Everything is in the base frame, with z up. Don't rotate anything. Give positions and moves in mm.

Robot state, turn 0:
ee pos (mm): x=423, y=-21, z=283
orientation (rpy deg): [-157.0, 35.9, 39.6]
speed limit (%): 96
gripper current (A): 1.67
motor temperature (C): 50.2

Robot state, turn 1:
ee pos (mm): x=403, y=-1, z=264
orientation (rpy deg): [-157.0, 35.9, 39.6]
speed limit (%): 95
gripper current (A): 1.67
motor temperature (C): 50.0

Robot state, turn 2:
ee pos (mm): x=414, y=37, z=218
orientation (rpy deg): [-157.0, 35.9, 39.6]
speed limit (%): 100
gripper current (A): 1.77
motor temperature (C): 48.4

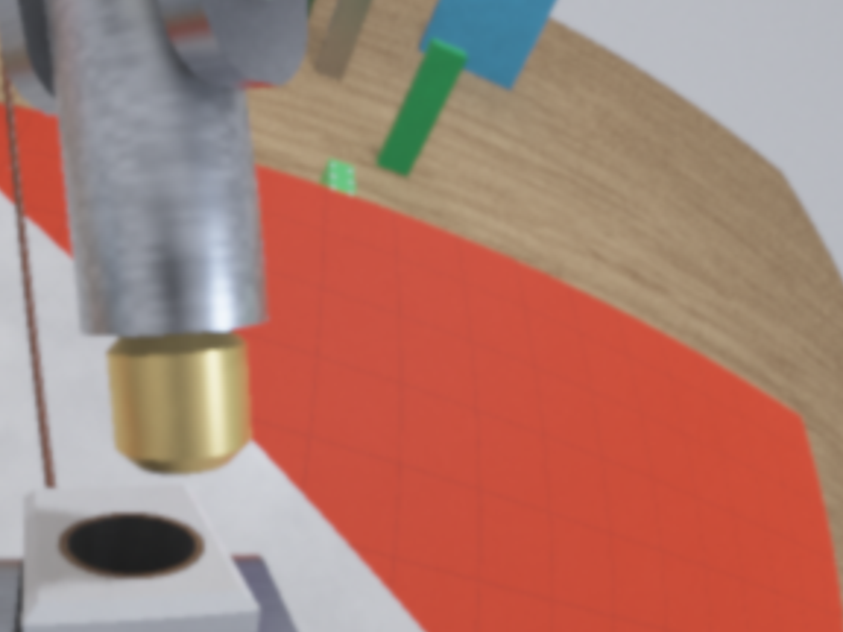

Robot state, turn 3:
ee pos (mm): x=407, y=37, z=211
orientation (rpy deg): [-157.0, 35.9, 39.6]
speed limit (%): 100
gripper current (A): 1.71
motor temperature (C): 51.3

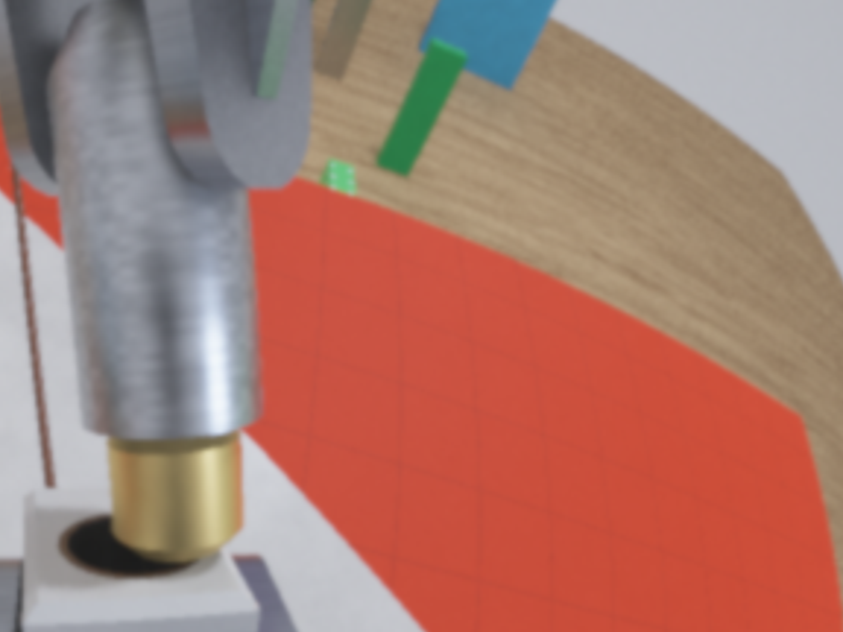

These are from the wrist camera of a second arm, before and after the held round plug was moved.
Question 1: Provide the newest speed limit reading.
100%
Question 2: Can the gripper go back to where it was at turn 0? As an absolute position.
x=423, y=-21, z=283
